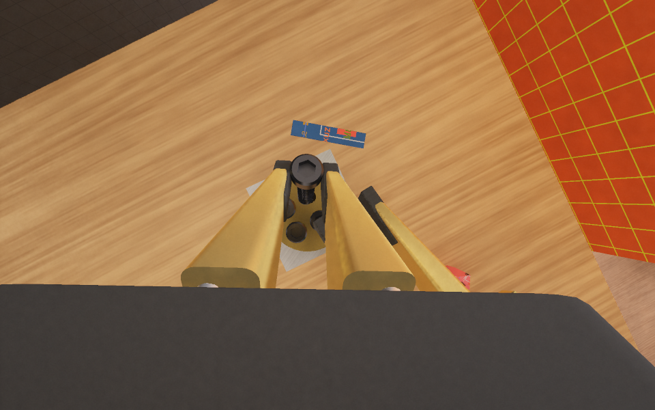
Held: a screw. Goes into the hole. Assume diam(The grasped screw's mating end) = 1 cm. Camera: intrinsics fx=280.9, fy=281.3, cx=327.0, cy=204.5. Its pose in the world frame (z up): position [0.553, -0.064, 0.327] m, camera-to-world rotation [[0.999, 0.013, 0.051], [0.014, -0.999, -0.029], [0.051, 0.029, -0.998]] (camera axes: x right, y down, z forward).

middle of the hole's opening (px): (309, 196)
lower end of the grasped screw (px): (305, 197)
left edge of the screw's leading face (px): (297, 197)
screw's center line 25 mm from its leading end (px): (306, 185)
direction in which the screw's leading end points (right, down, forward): [-0.09, 0.23, 0.97]
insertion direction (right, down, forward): [-0.05, -0.03, 1.00]
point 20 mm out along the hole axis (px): (309, 196)
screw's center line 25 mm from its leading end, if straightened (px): (304, 197)
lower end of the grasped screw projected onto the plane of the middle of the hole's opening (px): (307, 197)
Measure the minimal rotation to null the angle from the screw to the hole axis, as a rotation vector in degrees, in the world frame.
[15, -2, 0]
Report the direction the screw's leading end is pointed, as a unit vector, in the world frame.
[-0.03, -0.26, -0.97]
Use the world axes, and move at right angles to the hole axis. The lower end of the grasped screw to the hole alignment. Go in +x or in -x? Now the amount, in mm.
1.8 mm +x
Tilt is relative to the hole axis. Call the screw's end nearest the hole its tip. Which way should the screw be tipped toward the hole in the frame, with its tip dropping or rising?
rising
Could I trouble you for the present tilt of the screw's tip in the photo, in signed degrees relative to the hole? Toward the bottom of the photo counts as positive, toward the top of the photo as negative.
+15°
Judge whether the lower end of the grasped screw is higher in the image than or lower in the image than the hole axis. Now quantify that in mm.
0.3 mm lower
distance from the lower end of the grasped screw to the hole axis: 1.8 mm
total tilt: 15°
